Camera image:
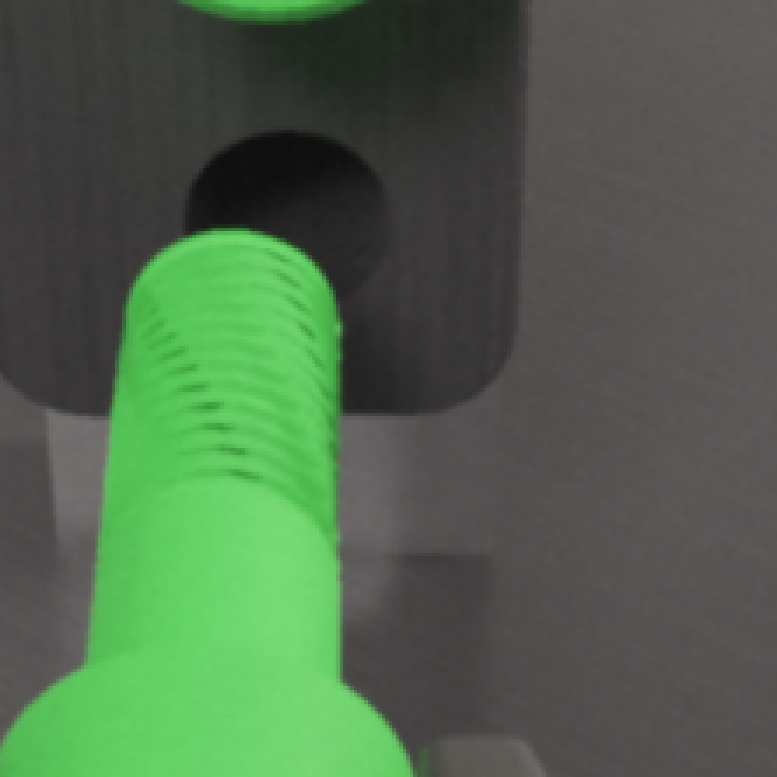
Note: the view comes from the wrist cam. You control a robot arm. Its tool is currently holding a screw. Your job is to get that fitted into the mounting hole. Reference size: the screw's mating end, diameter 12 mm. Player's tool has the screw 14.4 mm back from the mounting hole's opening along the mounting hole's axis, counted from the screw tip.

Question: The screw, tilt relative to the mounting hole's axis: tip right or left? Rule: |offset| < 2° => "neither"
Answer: neither
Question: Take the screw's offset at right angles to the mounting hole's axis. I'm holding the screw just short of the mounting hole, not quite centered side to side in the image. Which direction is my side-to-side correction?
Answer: Rightward.
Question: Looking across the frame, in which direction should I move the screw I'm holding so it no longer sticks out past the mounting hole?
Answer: To the right.
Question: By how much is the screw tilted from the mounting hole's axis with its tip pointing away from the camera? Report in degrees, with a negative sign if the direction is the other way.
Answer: 0
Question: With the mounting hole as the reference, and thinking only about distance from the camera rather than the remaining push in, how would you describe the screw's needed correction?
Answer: Further from the camera
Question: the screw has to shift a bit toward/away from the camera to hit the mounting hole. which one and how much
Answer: away, 1.9 mm
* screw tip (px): x=232, y=320
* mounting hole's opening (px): x=288, y=223
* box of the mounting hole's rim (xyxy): [184, 130, 391, 312]
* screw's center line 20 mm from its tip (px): x=220, y=533
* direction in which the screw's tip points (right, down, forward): [-0.01, -0.62, 0.78]
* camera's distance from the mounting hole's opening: 16.4 cm
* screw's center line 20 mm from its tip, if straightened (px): x=220, y=533
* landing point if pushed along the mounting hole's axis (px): x=240, y=193
